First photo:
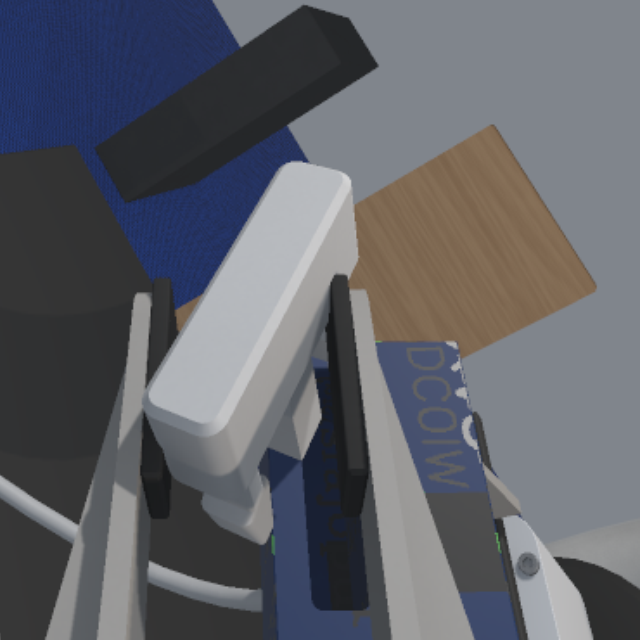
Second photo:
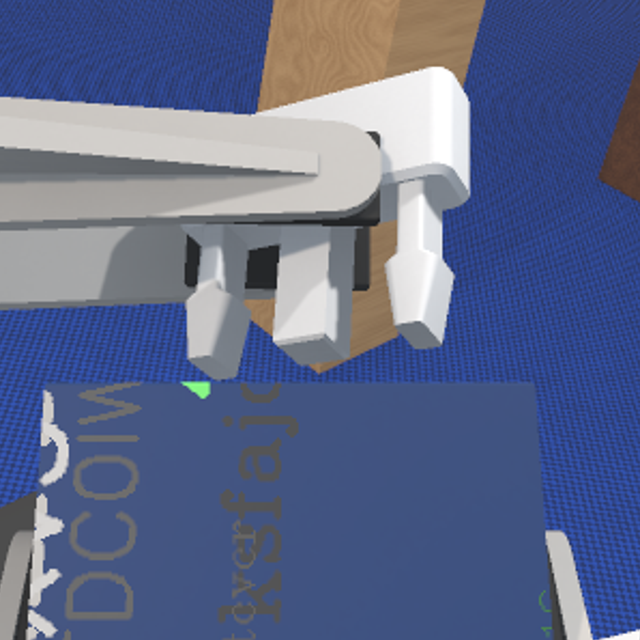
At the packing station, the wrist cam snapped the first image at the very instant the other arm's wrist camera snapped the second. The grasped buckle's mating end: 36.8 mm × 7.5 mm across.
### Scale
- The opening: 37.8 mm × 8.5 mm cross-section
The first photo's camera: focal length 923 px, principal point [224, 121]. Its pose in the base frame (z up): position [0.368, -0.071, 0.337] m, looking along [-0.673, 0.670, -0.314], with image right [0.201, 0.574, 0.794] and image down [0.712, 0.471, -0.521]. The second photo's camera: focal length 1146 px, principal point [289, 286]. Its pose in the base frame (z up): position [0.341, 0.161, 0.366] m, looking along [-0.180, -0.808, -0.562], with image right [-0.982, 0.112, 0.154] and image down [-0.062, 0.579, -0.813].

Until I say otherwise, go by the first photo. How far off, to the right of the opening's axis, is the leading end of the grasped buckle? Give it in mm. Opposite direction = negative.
-7.2
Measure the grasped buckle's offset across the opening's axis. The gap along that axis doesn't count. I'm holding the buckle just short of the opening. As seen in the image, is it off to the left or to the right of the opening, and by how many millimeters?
To the left, 7.2 mm
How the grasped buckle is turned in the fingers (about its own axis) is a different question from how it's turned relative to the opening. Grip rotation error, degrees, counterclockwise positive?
-27°
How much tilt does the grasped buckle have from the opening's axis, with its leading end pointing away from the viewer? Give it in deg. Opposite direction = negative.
-2
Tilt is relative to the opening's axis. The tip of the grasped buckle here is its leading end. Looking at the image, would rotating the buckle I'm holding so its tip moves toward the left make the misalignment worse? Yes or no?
No
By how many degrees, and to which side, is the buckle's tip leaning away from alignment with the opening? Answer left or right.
10 degrees, right
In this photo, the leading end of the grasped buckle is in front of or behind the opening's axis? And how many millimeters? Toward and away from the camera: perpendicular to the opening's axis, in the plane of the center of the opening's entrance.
0.6 mm behind
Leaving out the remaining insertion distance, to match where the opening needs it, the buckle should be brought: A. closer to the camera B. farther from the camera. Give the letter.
A
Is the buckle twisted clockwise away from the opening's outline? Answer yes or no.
Yes
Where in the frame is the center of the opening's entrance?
[330, 478]
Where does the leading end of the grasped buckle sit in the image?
[289, 431]
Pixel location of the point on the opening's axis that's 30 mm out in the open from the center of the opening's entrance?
[349, 385]
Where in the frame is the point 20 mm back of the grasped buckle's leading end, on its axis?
[272, 356]
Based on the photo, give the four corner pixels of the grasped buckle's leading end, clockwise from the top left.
[310, 334], [354, 348], [264, 546], [215, 524]
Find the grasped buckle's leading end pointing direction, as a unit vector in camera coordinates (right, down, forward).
[0.16, 0.72, 0.67]
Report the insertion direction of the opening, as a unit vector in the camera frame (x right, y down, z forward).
[0.00, 0.69, 0.73]
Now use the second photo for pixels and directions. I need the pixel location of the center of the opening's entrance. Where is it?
[293, 432]
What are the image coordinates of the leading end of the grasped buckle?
[311, 352]
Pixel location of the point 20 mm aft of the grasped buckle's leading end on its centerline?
[319, 219]
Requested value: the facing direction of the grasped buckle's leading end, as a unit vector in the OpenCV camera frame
[-0.06, 0.88, -0.47]
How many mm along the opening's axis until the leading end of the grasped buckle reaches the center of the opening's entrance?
11.8 mm
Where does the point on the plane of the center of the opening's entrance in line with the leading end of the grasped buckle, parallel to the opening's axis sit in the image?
[311, 443]
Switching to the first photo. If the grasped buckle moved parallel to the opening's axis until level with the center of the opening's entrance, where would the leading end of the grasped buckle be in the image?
[285, 464]
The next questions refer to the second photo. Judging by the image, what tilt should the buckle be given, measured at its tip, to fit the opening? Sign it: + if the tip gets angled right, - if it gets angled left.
4°
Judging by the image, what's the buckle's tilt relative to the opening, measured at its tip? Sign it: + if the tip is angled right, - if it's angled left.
-4°
